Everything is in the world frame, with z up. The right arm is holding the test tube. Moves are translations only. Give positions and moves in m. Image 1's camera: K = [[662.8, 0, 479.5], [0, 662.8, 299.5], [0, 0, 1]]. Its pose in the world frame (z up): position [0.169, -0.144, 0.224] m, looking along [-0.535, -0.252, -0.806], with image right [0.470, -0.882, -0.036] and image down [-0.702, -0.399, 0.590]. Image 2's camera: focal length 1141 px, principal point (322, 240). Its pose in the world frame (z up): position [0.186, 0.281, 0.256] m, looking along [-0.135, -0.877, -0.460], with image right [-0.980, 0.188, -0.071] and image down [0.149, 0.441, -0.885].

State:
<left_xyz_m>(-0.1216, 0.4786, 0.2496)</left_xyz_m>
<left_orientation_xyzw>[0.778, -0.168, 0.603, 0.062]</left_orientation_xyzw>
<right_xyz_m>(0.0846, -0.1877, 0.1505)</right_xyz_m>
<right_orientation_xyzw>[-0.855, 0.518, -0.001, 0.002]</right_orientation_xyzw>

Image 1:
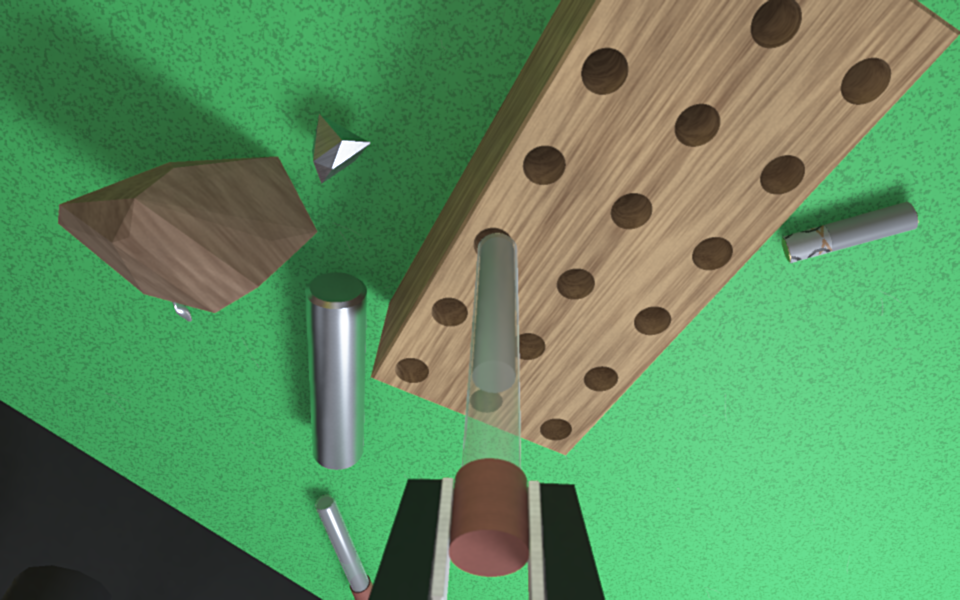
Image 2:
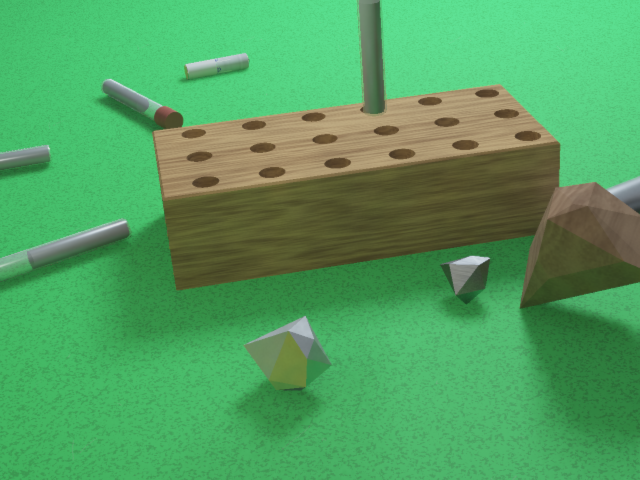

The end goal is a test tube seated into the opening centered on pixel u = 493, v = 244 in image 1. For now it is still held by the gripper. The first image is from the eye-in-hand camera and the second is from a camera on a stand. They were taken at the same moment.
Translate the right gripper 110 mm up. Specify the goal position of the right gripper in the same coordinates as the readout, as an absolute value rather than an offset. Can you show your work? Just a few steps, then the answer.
Now at (0.0846, -0.1877, 0.1505)
Move by (0.0000, 0.0000, 0.1100)
x: 0.0846 + 0.0000 = 0.0846
y: -0.1877 + 0.0000 = -0.1877
z: 0.1505 + 0.1100 = 0.2605
Final answer: (0.0846, -0.1877, 0.2605)
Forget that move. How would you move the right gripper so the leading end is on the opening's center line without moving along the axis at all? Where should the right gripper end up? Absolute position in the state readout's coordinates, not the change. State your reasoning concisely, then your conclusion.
Now at (0.0846, -0.1877, 0.1505)
Move by (-0.0127, -0.0051, 0.0000)
x: 0.0846 - 0.0127 = 0.0719
y: -0.1877 - 0.0051 = -0.1928
z: 0.1505 + 0.0000 = 0.1505
Final answer: (0.0719, -0.1928, 0.1505)
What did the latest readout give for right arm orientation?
[-0.855, 0.518, -0.001, 0.002]
